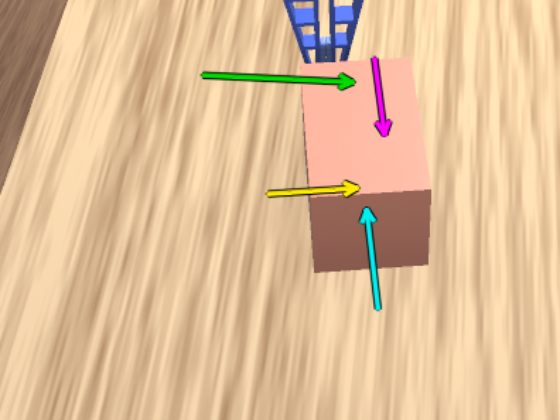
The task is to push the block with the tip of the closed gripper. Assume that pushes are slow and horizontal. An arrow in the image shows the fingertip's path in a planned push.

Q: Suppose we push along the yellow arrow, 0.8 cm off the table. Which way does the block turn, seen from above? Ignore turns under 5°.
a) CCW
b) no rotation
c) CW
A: b
